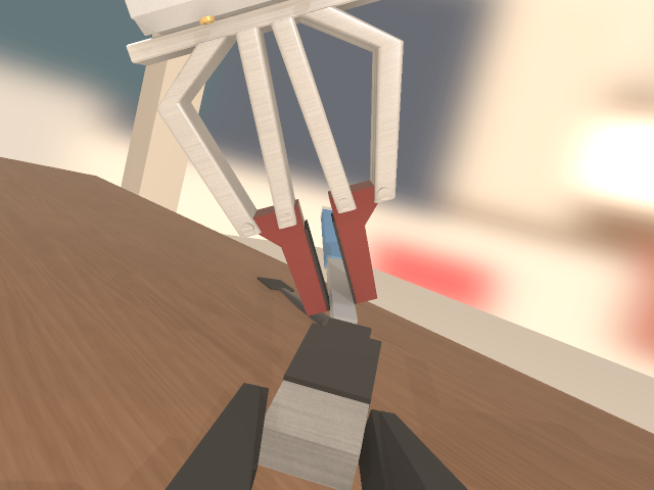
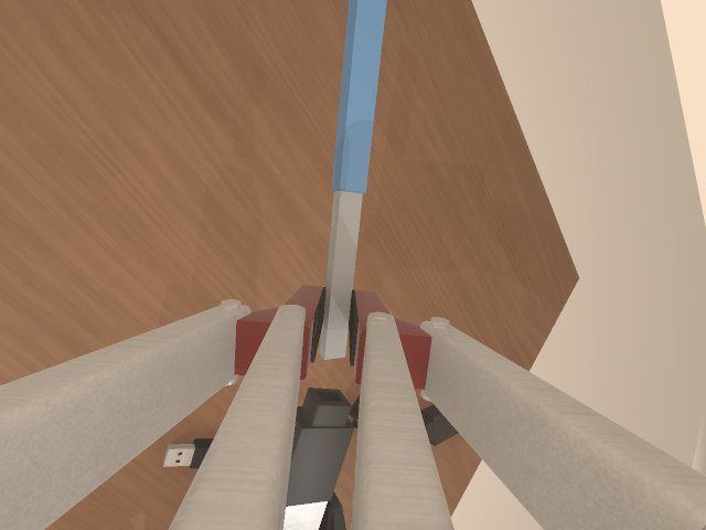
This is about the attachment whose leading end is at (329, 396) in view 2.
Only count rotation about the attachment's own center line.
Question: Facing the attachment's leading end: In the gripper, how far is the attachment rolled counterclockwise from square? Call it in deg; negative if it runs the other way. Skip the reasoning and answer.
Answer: -5
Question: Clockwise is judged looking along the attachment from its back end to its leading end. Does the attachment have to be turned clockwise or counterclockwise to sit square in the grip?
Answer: clockwise
